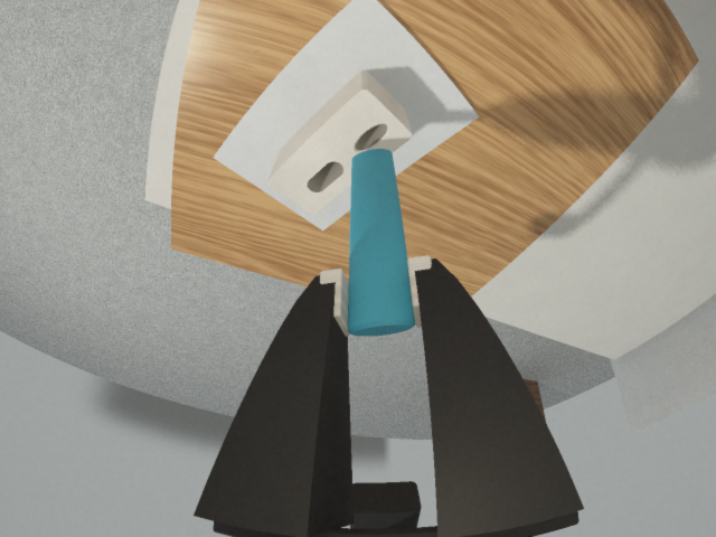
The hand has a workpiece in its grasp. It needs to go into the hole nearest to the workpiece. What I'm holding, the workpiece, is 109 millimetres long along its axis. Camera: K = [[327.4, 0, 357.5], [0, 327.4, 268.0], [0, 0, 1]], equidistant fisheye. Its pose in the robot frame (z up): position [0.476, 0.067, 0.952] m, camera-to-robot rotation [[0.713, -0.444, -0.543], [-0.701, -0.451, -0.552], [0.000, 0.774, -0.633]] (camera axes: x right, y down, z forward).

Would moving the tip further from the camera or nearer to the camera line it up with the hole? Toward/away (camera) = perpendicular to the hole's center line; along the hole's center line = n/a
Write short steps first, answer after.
Tip at [371, 155], hole at [371, 138]
Gap along the axis ≈ 9.8 mm
Pushed straight in, it lands at [371, 147]
Its miss has a component of 8.7 px further from the camera
Scale that way ≈ 1.47 px/mm
Offset = 8.7 / 1.47 = 5.9 mm
Final answer: nearer
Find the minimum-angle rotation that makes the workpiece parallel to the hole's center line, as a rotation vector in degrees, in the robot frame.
[0, 0, 0]
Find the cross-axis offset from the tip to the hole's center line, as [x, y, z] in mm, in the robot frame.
[4.1, 4.3, 0.0]
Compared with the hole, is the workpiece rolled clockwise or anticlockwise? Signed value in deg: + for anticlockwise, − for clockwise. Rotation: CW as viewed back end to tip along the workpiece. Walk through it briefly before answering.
Across its tip, its midline runs from [354, 158] to [389, 152]
Matched to the hole, that would run from [359, 165] to [385, 144]
So it's rolled about 31° clockwise
Final answer: -31
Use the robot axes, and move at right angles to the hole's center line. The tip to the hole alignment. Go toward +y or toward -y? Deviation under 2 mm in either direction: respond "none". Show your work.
Move to the right ≈ 0.4 mm, along [0.77, -0.64, 0.00]
Move further from the camera ≈ -5.9 mm, along [-0.64, -0.77, 0.00]
y: 0.4 × -0.64 + -5.9 × -0.77 = 4.3 mm
Final answer: +y
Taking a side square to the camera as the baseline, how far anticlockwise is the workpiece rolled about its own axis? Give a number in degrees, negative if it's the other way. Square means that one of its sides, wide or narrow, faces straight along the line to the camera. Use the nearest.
9
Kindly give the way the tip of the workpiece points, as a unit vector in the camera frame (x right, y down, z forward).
[0.00, -0.77, 0.63]
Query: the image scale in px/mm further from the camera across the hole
1.5
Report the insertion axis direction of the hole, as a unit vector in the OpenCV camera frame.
[0.00, -0.77, 0.63]
